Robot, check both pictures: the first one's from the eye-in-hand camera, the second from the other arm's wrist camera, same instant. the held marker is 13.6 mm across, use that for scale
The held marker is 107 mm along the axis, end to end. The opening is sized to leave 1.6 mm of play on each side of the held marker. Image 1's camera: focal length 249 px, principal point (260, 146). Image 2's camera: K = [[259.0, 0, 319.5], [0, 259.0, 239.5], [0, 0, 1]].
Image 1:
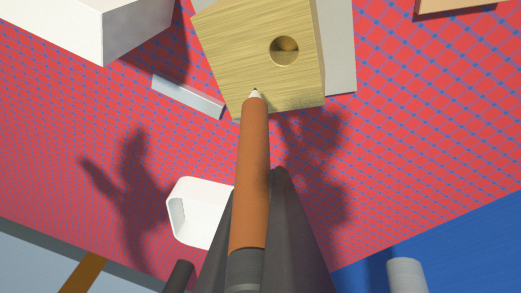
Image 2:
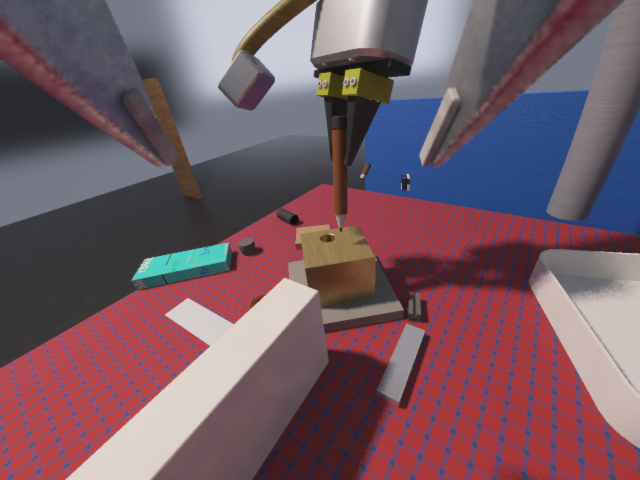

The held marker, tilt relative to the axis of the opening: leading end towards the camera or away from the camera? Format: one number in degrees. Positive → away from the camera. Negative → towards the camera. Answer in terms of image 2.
-11

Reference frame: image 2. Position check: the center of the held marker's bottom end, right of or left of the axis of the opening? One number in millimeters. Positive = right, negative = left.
14

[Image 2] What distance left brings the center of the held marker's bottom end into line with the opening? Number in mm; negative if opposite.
14

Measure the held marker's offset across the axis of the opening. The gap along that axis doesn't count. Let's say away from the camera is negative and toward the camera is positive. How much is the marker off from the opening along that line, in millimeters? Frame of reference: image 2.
+16 mm

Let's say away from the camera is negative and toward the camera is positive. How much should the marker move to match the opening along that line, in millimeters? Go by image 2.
-16 mm

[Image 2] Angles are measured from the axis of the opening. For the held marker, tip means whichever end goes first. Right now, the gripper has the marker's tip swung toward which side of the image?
Left

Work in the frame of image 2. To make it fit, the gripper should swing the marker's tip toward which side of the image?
Right

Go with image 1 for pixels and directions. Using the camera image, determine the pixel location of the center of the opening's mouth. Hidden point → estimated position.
(283, 51)

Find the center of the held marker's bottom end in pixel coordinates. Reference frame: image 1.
(255, 88)

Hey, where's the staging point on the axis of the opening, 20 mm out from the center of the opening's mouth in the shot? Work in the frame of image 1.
(278, 65)

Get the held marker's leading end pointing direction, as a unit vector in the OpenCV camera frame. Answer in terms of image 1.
[0.00, -0.67, 0.74]

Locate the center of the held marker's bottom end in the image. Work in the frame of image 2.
(340, 231)

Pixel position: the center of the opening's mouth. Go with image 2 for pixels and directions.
(327, 237)

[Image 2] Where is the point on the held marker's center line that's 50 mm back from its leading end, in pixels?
(340, 182)

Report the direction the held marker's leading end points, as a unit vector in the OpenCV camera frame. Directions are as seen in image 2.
[0.04, 0.93, 0.36]

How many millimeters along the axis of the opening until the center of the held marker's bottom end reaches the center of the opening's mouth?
15 mm

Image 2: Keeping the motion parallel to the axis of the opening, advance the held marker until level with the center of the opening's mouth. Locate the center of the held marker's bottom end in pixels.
(341, 244)

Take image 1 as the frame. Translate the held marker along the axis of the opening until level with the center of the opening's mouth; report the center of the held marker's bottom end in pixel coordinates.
(260, 77)

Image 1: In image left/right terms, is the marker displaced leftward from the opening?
Yes
